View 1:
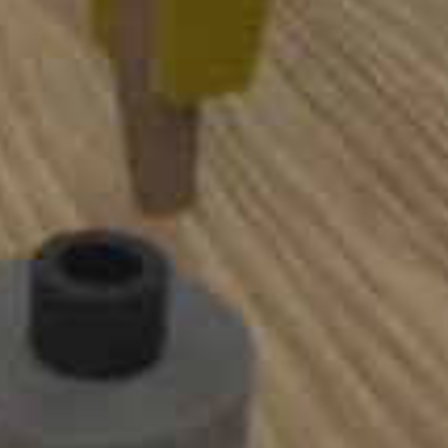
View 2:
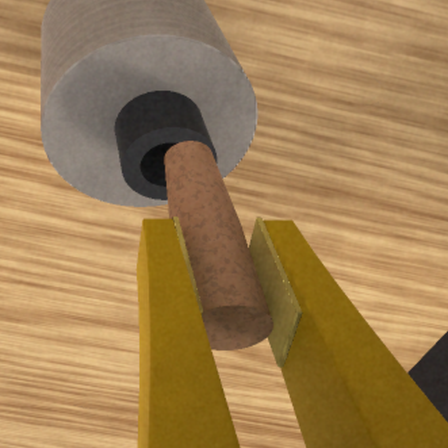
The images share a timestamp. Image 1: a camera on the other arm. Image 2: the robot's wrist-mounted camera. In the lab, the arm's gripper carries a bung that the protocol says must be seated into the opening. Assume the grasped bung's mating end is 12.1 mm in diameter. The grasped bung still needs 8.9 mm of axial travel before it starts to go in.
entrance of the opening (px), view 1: (100, 263)
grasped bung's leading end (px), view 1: (164, 201)
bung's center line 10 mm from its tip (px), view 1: (161, 141)
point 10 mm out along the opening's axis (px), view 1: (103, 203)
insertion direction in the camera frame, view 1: [-0.03, 0.93, 0.36]
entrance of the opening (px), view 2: (169, 165)
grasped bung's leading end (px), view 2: (188, 157)
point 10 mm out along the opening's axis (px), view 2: (178, 198)
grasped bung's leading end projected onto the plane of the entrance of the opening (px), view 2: (179, 129)
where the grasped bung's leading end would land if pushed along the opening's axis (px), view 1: (160, 253)
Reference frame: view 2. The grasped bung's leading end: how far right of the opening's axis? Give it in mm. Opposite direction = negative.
4.2
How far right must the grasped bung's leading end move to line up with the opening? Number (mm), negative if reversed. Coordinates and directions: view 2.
-4.2
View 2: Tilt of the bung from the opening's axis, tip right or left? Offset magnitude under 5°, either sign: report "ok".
ok
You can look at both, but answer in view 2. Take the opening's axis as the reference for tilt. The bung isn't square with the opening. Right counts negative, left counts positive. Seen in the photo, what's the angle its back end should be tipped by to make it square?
-3°
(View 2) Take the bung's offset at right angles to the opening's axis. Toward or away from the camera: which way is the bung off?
Toward the camera
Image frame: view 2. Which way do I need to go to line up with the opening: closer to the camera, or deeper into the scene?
Deeper into the scene.
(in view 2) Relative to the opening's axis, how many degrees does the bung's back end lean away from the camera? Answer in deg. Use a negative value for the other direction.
5
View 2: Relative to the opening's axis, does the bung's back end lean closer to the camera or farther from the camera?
farther
